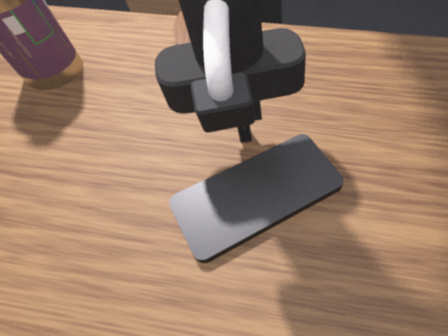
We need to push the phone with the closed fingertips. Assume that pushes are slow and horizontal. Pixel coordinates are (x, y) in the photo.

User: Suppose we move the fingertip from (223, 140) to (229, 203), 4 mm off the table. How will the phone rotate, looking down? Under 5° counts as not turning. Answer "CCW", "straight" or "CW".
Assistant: CCW

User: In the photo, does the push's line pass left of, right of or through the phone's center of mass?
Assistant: Left of it

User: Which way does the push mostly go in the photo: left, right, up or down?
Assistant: down
